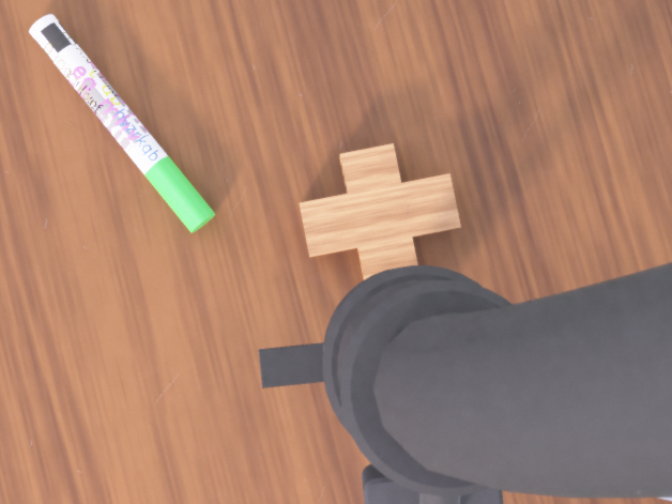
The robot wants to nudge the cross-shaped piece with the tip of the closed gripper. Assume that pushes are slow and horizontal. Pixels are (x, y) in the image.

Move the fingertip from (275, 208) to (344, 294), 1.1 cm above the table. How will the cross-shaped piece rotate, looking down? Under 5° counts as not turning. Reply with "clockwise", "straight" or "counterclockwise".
counterclockwise
